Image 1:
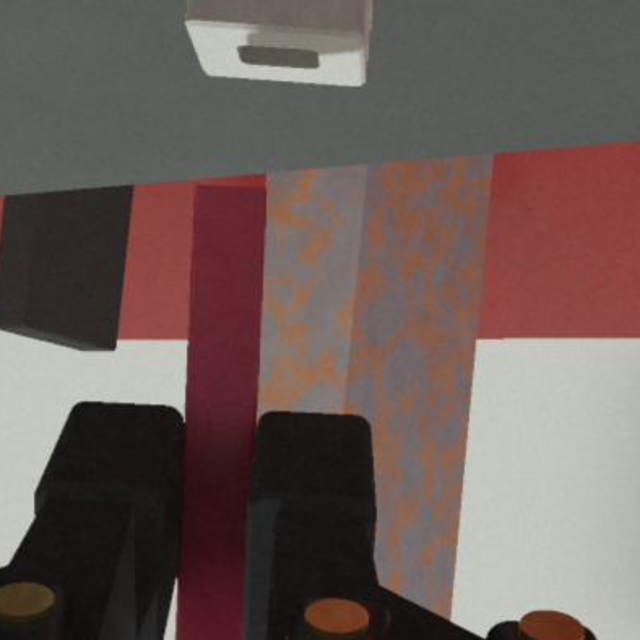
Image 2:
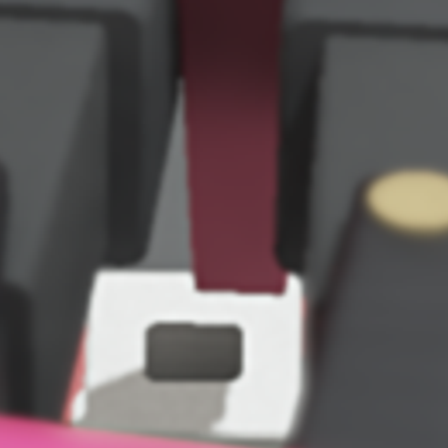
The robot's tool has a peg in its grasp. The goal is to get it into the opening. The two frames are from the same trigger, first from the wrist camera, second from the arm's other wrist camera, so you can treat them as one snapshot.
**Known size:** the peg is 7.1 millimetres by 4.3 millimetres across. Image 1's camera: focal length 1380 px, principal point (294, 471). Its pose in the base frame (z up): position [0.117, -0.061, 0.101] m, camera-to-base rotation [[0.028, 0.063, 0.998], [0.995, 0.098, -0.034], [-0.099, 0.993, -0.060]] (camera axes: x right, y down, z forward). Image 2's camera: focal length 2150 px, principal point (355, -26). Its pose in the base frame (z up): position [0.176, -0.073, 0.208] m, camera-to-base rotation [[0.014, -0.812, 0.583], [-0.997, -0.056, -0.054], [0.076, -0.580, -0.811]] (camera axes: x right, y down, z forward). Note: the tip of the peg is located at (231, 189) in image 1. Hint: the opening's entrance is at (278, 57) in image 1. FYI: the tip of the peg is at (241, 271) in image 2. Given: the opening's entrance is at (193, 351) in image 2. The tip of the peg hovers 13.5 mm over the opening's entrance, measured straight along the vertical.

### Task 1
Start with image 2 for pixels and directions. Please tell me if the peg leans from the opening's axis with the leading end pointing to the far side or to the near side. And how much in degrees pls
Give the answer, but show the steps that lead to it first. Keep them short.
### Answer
If it were straight, the peg would be seen about 28° from end-on
It's seen about 33° from end-on
Its tail end leans 33 - 28 = 5° to the far side, so its leading end points to the near side
Answer: near side, 5 degrees

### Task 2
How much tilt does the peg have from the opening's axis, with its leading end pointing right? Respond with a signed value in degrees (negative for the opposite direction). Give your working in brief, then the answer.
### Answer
Leading end at (241, 271)
30 mm back along its center line: (235, 9)
If it were straight, that would be at (258, 46)
The difference has a component of 24.2 px left
At about 15.87 px/mm, that's 24.2 / 15.87 = 1.5 mm
Its tail end leans asin(1.5 / 30) = 3° that way, so its leading end points right
Answer: 3

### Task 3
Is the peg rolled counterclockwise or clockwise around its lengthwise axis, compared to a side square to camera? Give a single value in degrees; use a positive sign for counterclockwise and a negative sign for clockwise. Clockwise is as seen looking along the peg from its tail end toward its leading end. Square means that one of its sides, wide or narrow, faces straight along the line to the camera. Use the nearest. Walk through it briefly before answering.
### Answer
Across its leading end, its midline runs from (194, 268) to (289, 273)
Square to the camera, that would run from (194, 272) to (289, 269)
So it's rolled about 5° clockwise
Answer: -5

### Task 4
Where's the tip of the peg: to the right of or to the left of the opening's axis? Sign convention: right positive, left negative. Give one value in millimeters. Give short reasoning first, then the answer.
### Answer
Leading end at (241, 271), opening at (193, 351)
Gap along the axis ≈ 13.5 mm
Pushed straight in, it lands at (236, 351)
Its miss has a component of 42.2 px right
Scale that way ≈ 12.67 px/mm
Offset = 42.2 / 12.67 = 3.3 mm
Answer: 3.3
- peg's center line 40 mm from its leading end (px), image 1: (213, 595)
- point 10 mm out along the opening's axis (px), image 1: (268, 156)
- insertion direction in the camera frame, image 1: [0.10, -0.99, 0.06]
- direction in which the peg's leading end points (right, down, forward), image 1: [0.05, -1.00, -0.03]
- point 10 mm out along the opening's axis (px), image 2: (195, 293)
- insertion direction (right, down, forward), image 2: [-0.08, 0.58, 0.81]
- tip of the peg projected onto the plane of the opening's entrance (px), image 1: (245, 55)
